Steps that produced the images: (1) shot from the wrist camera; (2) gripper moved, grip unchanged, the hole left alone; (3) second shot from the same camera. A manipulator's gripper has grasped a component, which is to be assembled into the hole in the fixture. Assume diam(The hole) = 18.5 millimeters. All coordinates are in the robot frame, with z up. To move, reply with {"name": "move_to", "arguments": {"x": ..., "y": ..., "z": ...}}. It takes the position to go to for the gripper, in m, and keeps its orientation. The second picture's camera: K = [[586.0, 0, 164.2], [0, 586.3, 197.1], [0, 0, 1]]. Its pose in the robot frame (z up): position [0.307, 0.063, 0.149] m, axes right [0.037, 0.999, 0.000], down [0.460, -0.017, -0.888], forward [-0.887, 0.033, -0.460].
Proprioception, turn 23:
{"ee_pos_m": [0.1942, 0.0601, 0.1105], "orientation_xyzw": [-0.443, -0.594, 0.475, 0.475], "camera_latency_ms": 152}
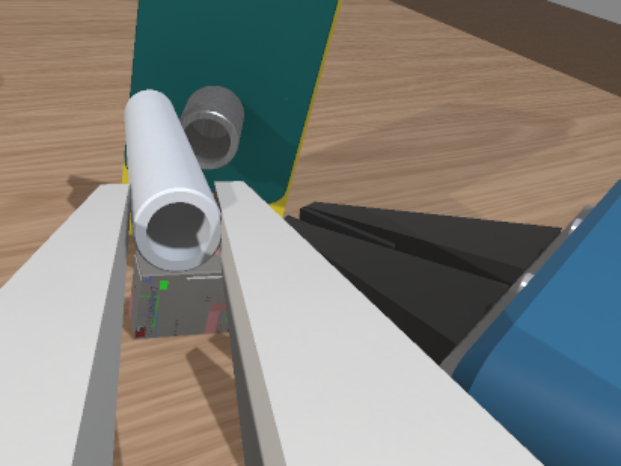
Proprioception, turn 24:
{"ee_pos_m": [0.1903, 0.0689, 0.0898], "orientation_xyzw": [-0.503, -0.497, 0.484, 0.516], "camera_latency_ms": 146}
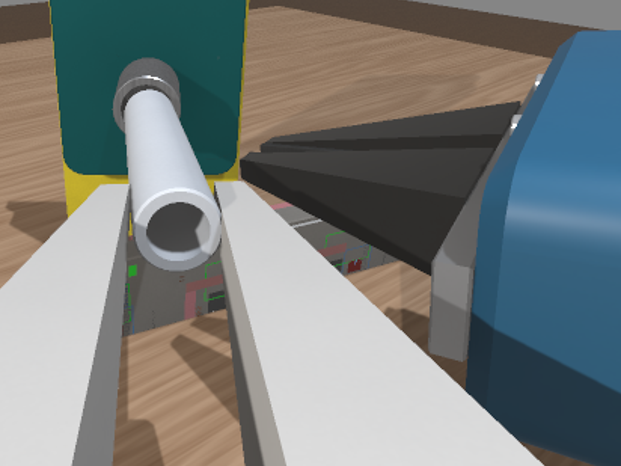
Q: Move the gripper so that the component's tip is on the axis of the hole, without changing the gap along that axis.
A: {"name": "move_to", "arguments": {"x": 0.1903, "y": 0.0679, "z": 0.0905}}
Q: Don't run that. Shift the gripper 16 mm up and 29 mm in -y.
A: {"name": "move_to", "arguments": {"x": 0.1903, "y": 0.0399, "z": 0.1058}}
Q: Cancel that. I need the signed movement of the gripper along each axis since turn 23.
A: [-0.0039, 0.0088, -0.0207]
